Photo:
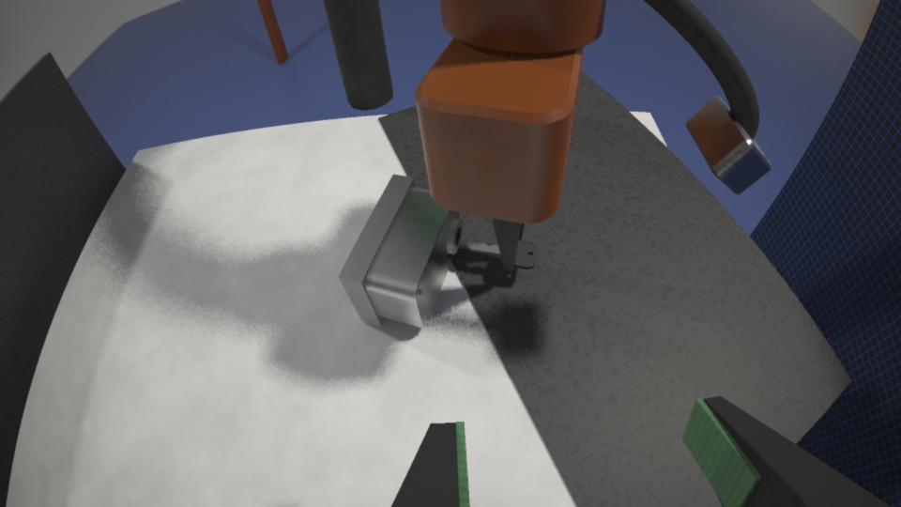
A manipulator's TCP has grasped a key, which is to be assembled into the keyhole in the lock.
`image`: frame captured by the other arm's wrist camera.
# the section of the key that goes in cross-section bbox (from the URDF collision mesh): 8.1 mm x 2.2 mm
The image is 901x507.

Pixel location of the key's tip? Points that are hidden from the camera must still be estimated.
[467, 244]
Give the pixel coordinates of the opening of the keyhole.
[457, 236]
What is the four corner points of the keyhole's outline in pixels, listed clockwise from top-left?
[459, 231], [459, 233], [456, 242], [455, 240]
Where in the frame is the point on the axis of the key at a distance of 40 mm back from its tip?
[522, 254]
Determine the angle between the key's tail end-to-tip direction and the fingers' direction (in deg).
92°
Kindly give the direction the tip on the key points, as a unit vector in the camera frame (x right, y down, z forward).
[-0.97, -0.18, 0.19]
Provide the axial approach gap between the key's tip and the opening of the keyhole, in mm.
7.3 mm
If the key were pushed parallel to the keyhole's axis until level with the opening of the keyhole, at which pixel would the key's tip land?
[458, 242]
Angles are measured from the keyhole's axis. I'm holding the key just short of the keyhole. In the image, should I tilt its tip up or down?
Up
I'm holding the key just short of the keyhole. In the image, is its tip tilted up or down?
Down
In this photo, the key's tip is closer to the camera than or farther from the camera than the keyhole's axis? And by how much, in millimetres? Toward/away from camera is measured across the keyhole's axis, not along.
Can't tell exactly from this view: probably between 6.0 mm closer and 9.0 mm farther. A closer look or another angle would help.
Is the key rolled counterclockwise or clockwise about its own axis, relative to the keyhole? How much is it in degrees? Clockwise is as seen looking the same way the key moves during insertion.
Can't tell exactly from this view: probably between 18° clockwise and 24° counterclockwise. I'd look again from closer, or from another side.
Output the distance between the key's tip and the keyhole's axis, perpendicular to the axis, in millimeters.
6.3 mm
